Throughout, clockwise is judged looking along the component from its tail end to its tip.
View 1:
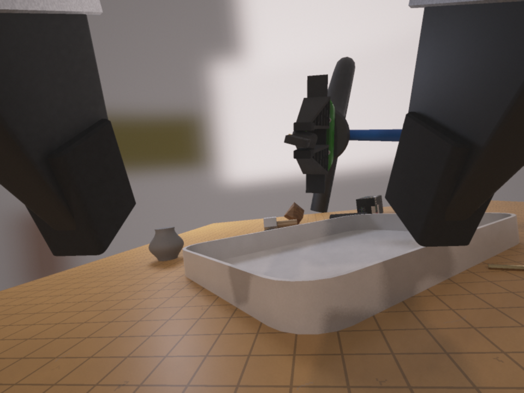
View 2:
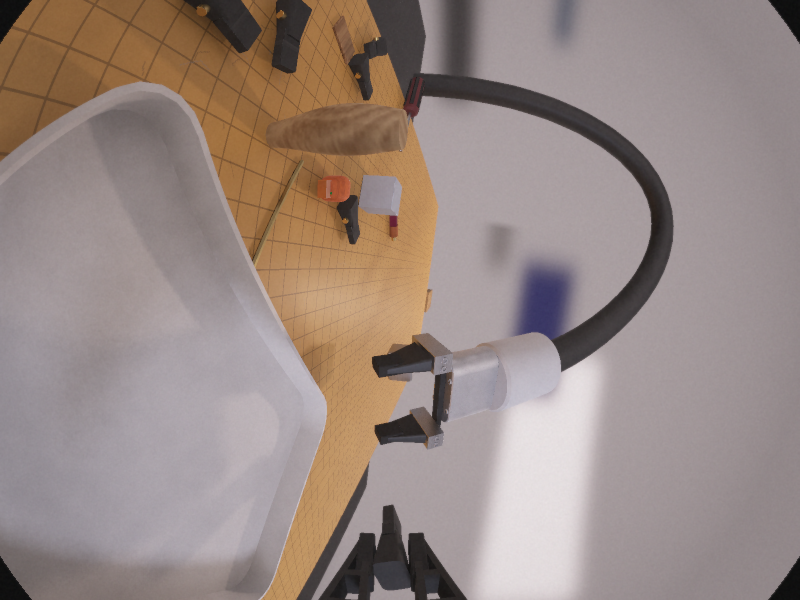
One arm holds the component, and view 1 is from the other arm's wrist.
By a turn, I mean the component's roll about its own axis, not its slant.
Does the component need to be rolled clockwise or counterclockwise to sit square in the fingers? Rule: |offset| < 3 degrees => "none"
Clockwise
